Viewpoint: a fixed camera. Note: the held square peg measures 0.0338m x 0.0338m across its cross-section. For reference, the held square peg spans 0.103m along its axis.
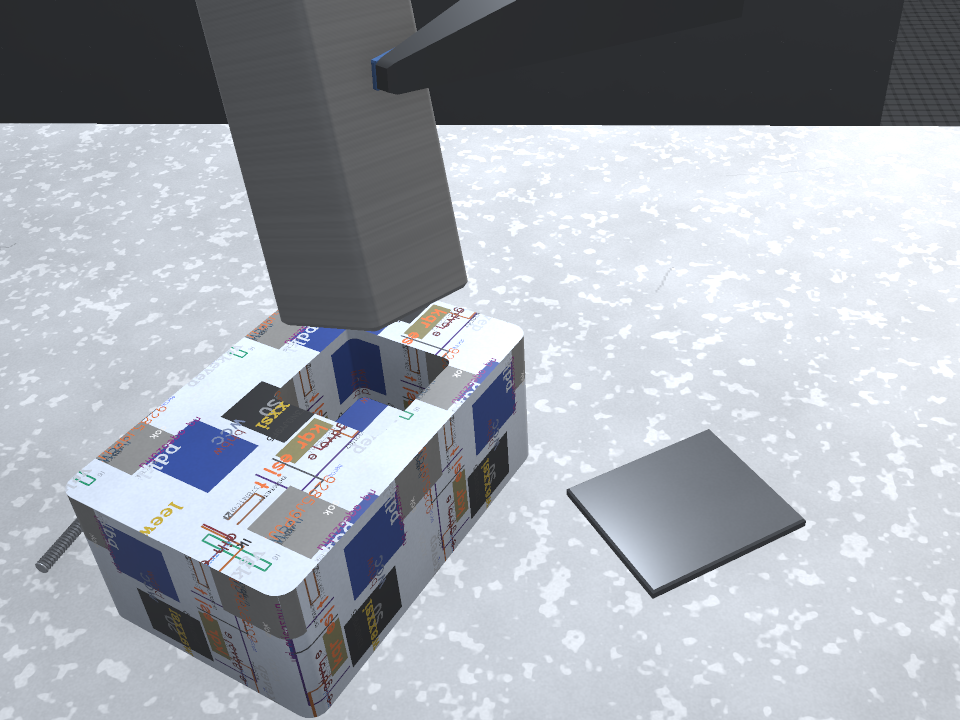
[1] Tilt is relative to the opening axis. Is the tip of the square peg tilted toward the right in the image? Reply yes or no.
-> yes
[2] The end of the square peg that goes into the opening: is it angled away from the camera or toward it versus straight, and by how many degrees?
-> Toward the camera, 20°
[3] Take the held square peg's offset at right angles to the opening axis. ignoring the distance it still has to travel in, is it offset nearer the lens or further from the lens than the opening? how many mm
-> nearer the lens, 6.0 mm
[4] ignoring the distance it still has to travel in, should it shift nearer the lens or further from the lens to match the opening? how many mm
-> further from the lens, 6.0 mm
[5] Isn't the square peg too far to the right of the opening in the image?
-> Yes
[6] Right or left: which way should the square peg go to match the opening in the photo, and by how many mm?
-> Left, 6.1 mm
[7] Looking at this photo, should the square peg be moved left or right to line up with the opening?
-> It should be moved left.
